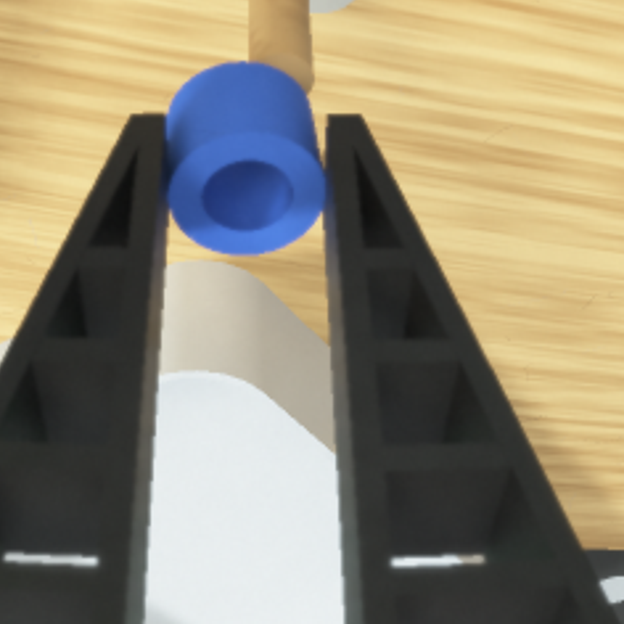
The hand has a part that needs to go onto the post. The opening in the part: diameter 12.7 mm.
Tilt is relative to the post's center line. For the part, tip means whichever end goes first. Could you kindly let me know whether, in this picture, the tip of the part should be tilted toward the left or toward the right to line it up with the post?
The tip should be tilted toward the right.
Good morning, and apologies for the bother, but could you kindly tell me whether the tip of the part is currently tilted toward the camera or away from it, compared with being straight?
Away
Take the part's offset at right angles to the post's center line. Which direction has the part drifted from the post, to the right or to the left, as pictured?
It has drifted to the left.
